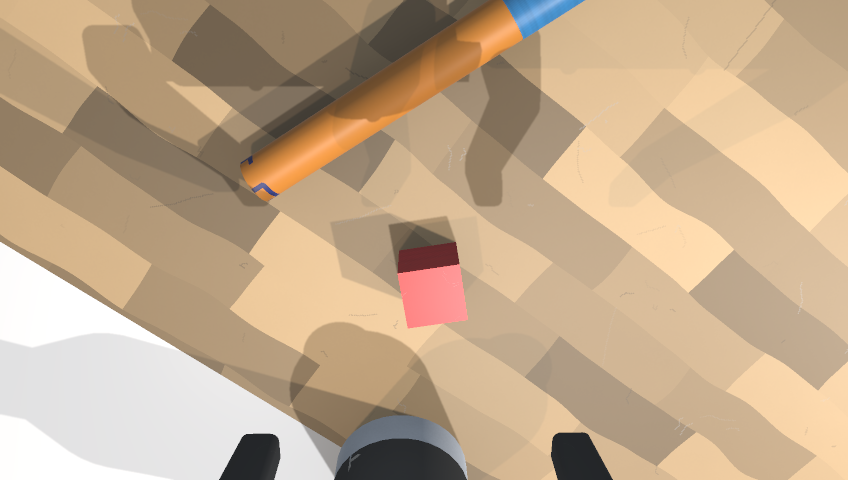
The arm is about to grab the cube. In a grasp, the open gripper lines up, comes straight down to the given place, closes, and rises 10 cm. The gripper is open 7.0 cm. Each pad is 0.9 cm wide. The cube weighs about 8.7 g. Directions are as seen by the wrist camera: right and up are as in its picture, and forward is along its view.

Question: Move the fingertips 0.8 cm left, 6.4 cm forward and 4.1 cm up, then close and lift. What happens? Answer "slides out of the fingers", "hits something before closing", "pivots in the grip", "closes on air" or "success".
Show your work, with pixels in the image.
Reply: Open fingertips: (297, 274) and (495, 274)
Their height above the table: 1.3 cm
Way in: clear.
The fingers overlap it by 0.8 cm from their tips.
Width at the pads: 2.2 cm
Once gripped, the pads press on it about 10° from head-on.
Weight: about 8.7 g
Center of mass: (432, 284), 0.5 cm horizontally from the middle of where it's gripped
The pads can hold that.
Answer: success

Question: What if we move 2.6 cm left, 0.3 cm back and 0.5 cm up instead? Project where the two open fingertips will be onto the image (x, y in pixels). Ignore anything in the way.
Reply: (172, 434) and (449, 433)
